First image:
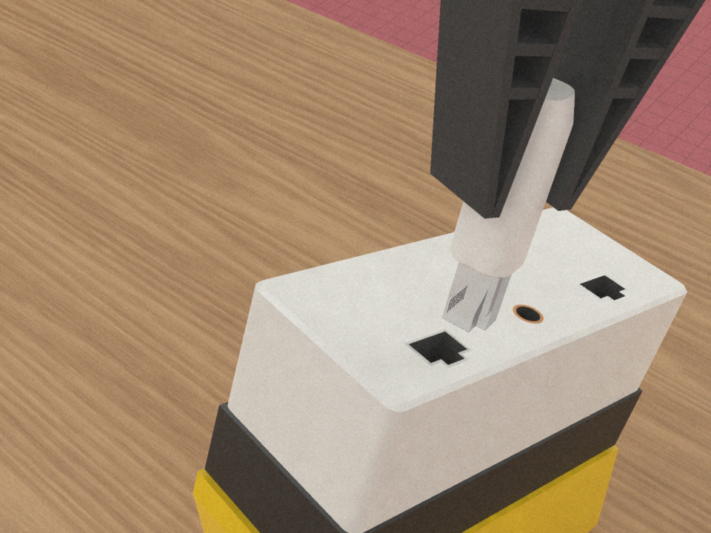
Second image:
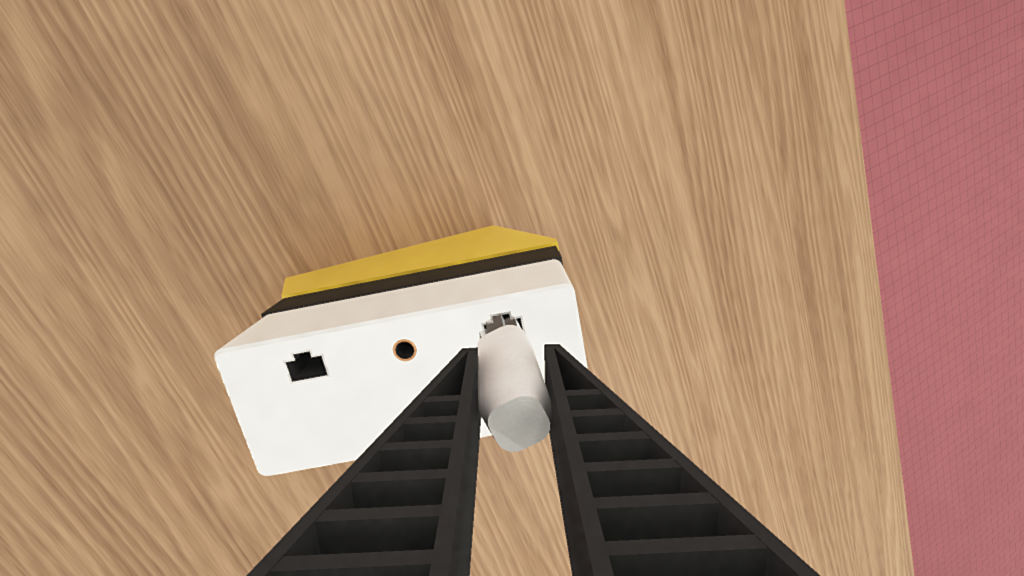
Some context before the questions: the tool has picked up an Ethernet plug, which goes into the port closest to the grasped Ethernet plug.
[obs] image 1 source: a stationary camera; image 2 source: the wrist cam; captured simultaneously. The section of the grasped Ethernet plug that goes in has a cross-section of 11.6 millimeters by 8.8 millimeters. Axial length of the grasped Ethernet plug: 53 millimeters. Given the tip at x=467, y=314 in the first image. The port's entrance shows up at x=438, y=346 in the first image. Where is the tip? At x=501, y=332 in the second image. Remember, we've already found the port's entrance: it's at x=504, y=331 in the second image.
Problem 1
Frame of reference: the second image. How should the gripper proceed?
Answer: Tilt the Ethernet plug's rear end 3.9° left, pivoting on its tip. Turn it 14.8° clockwise, as seen from its rear end. Shift the Ethernet plug 0.9 mm right and 4.1 mm away from the camera. Then guide it straight in.
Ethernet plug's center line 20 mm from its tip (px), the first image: x=493, y=236
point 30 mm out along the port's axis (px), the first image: x=480, y=231
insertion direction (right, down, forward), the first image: [-0.24, 0.83, 0.50]
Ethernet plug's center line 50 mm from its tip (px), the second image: x=517, y=416
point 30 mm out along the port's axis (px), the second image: x=504, y=371
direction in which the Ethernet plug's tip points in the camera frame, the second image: [-0.09, -0.26, 0.96]
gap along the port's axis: 11.7 mm
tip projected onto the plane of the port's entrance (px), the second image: x=501, y=319
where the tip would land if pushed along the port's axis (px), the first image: x=451, y=357
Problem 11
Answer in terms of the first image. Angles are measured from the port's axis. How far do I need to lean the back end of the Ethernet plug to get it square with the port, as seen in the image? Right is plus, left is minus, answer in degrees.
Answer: 2.1°
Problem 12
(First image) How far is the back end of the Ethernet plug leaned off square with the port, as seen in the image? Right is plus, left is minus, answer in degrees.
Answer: -2.1°
